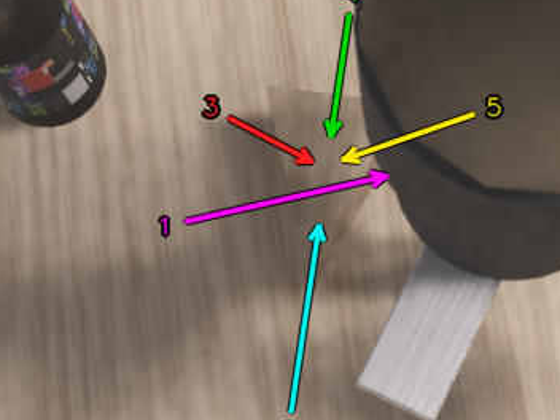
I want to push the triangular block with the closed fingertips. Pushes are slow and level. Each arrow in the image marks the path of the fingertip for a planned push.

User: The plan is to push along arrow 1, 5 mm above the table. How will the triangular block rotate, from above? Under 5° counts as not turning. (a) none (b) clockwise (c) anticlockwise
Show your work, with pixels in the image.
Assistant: The push goes from (187, 221) to (385, 176).
In the image, it goes mostly right.
The center of mass is at (328, 165). Projected to the push's height, it's at (329, 173).
The push's line passes below the center of mass.
Pushing right, below the center of mass, turns it counterclockwise.
Answer: c
